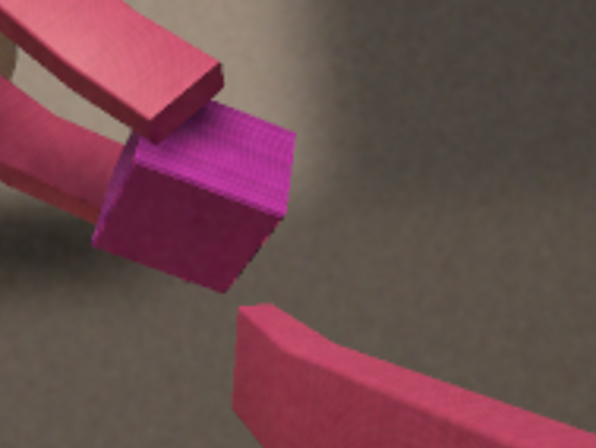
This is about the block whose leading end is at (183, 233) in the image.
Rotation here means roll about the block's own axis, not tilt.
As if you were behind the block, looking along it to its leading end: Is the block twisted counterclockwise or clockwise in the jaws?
counterclockwise

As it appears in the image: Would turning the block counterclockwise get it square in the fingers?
yes
